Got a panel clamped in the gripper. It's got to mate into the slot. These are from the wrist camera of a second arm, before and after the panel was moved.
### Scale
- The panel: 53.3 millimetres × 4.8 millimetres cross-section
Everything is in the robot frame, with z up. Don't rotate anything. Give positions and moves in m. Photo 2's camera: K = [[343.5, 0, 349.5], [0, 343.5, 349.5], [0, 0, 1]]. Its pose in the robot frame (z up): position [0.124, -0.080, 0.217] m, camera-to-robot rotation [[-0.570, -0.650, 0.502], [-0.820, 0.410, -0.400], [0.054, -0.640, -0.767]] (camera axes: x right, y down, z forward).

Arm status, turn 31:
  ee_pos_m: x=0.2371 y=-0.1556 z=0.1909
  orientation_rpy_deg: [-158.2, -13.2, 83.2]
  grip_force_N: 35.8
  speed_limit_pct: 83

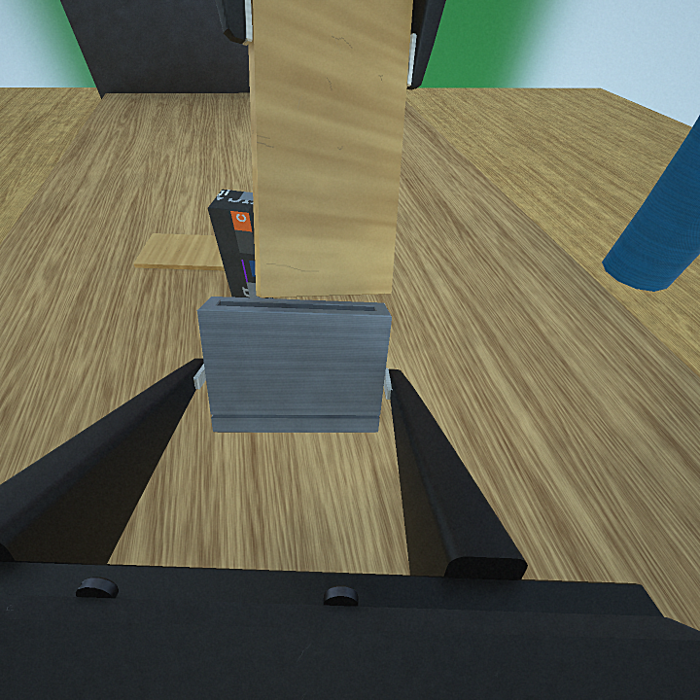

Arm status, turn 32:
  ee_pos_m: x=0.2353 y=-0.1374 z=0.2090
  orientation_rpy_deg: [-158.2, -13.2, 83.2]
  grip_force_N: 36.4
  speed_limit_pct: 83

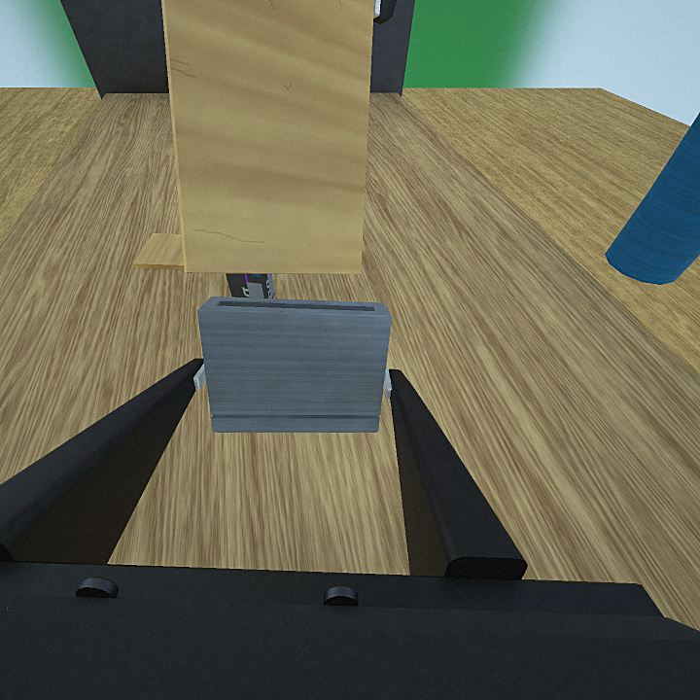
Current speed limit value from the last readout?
83%
